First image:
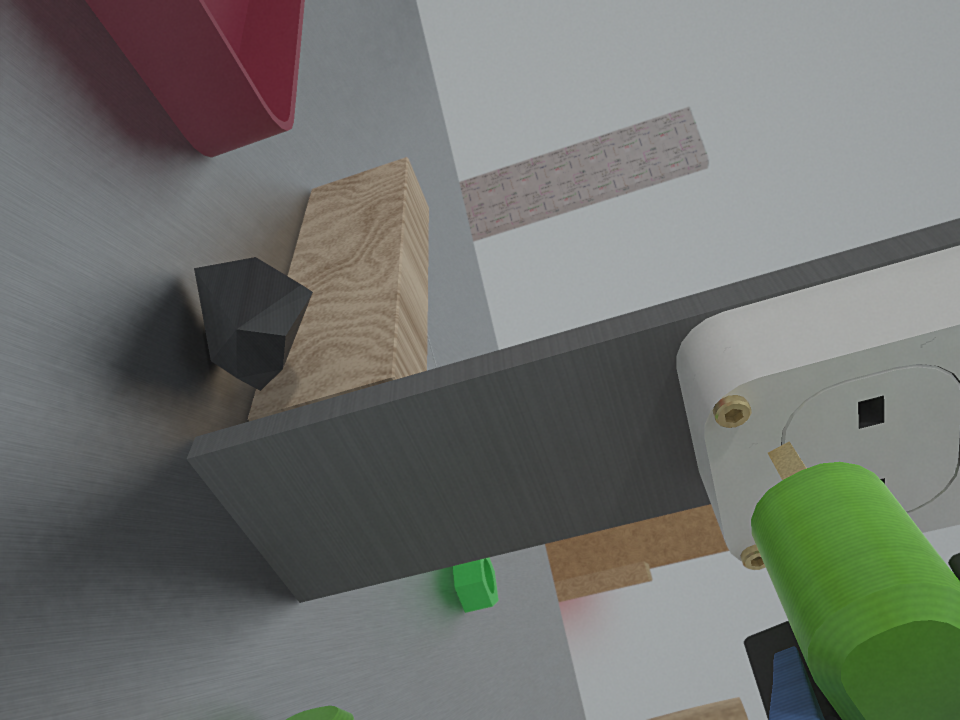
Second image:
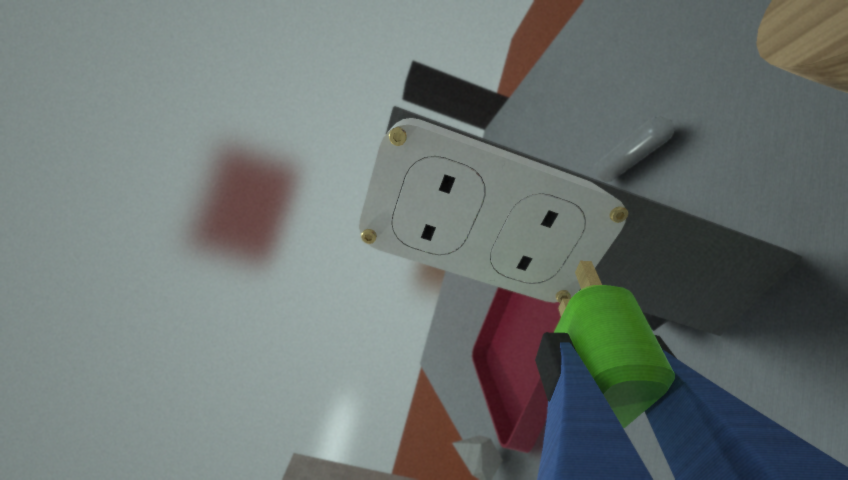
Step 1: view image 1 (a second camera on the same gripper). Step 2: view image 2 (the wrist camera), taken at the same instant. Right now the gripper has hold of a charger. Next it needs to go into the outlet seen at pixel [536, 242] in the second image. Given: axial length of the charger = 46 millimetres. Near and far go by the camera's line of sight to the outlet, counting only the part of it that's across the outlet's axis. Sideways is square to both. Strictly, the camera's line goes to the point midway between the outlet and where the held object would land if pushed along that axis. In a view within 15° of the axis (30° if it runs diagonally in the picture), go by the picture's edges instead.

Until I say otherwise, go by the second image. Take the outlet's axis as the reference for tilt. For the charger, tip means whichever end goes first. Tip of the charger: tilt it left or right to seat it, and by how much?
Left by 11°

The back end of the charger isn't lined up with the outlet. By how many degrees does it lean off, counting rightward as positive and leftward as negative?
-11°

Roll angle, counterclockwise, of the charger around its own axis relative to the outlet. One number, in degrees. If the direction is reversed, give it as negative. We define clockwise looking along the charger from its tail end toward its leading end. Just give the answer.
18

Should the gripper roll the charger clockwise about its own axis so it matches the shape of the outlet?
Yes

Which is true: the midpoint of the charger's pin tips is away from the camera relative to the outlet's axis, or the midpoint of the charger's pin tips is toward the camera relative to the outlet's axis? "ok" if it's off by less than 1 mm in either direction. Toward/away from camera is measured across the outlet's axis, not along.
Away

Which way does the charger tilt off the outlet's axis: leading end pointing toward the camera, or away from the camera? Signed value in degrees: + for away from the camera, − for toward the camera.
-10

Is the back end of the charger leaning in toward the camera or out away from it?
away

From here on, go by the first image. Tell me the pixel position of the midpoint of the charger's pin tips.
(816, 505)

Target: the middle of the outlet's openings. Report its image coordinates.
(872, 454)

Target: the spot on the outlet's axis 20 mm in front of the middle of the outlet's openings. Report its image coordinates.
(926, 537)

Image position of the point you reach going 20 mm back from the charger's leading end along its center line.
(862, 583)

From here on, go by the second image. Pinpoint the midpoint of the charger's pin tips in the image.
(573, 285)

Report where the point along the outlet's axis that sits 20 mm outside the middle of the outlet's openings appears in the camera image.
(552, 267)

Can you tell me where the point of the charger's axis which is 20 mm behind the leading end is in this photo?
(589, 329)

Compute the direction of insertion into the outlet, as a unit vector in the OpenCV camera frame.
[0.03, -0.46, 0.89]

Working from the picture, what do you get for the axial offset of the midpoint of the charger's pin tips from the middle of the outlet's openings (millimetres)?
14

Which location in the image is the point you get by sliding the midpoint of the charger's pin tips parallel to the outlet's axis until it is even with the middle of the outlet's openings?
(560, 266)

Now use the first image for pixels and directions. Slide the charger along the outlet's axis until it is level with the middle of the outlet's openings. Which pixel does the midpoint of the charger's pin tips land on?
(786, 448)
